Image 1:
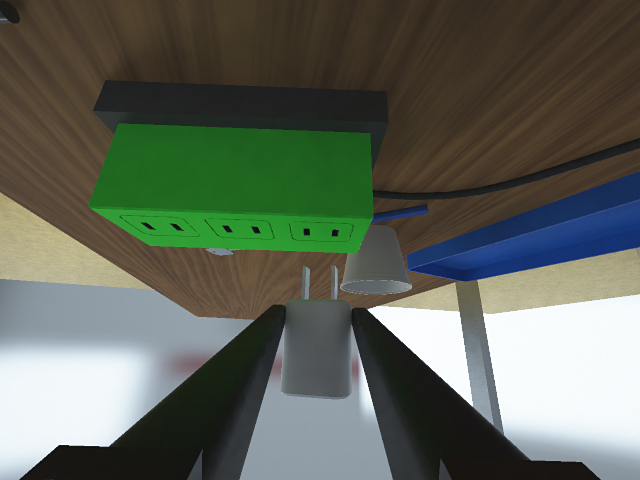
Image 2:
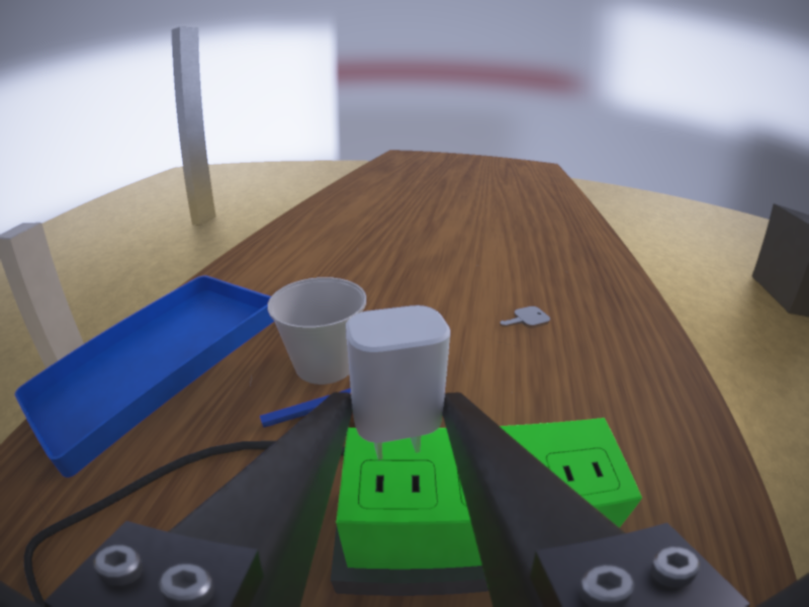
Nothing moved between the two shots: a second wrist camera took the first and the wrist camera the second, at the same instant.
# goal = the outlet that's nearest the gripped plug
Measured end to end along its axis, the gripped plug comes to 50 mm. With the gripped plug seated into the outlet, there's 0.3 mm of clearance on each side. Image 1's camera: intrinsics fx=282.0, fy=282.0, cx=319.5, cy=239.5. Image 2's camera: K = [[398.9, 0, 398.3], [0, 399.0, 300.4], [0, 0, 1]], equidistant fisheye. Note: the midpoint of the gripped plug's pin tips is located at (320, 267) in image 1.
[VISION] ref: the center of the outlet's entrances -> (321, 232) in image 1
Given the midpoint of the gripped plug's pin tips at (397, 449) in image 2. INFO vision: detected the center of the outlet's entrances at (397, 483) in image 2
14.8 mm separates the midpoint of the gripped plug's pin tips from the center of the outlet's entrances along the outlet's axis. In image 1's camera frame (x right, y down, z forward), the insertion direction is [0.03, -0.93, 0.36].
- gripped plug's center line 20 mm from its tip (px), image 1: (318, 313)
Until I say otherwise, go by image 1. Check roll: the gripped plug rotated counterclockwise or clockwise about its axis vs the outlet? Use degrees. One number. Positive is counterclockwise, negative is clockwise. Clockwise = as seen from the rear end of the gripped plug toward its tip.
14
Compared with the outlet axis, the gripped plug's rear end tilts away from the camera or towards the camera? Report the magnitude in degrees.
1 degree away
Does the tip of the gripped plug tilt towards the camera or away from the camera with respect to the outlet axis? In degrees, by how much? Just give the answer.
1 degree towards
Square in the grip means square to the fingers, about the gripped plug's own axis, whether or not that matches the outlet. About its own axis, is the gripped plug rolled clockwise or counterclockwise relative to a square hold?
counterclockwise
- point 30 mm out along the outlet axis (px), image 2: (398, 429)
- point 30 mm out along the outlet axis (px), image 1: (318, 300)
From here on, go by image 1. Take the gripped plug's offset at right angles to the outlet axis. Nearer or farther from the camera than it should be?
farther
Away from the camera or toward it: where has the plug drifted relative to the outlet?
Away from it
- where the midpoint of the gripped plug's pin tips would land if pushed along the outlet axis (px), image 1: (321, 235)
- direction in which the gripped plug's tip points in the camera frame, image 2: [0.00, 0.88, 0.47]
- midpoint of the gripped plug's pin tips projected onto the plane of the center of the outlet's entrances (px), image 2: (396, 474)
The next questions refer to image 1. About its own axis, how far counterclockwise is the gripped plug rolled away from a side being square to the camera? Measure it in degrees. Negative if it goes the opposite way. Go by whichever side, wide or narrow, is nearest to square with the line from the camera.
13
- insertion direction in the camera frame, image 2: [-0.01, 0.87, 0.50]
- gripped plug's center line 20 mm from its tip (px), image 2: (397, 407)
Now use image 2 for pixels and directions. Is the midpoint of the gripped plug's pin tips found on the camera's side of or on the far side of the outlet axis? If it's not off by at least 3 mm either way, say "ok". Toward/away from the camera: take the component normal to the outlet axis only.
far side
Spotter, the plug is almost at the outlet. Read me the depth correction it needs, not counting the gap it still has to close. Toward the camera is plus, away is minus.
+4.0 mm
